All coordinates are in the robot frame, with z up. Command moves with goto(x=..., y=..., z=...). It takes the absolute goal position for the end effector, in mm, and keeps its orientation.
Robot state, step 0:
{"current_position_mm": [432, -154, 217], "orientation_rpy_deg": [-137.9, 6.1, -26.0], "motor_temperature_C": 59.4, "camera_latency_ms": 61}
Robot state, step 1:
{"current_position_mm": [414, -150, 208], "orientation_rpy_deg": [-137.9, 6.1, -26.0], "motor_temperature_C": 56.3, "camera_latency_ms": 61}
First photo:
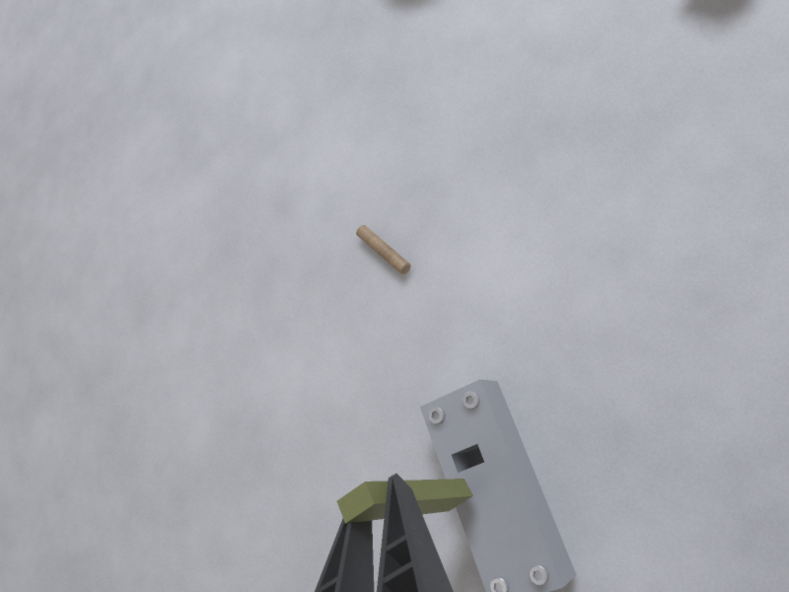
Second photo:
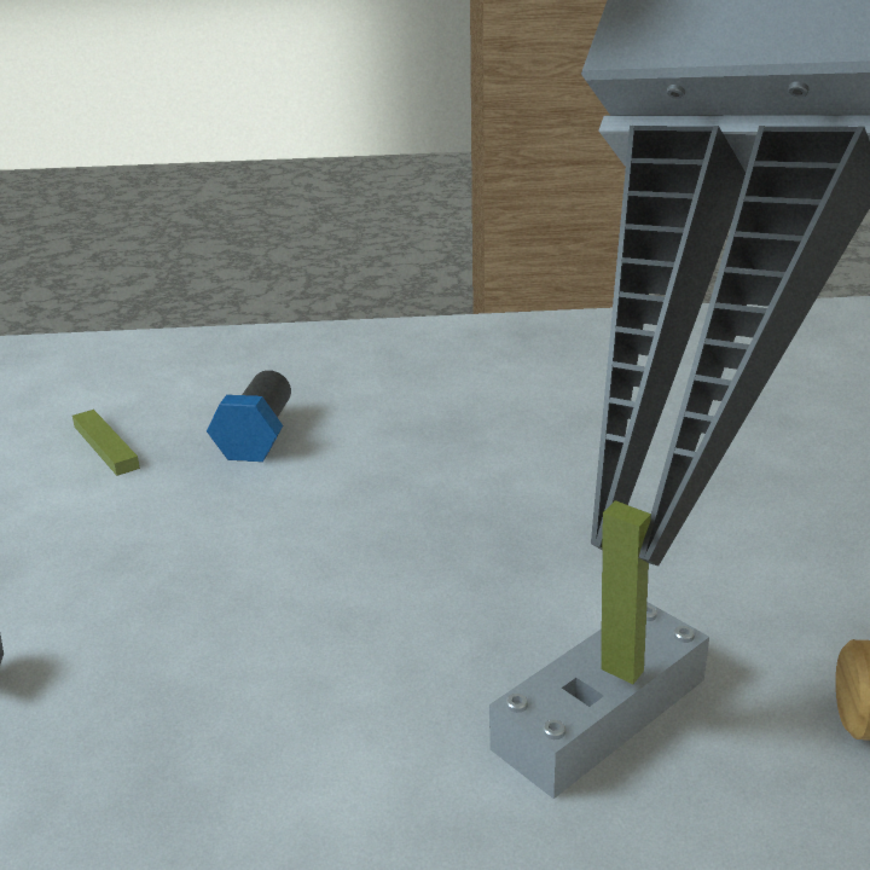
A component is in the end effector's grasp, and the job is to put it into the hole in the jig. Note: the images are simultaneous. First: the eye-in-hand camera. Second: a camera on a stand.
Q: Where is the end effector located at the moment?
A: [414, -150, 208]
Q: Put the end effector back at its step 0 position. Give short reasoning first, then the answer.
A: Now at [414, -150, 208]
Move by [18, -4, 9]
x: 414 + 18 = 432
y: -150 - 4 = -154
z: 208 + 9 = 217
Answer: goto(x=432, y=-154, z=217)
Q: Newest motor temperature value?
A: 56.3 C
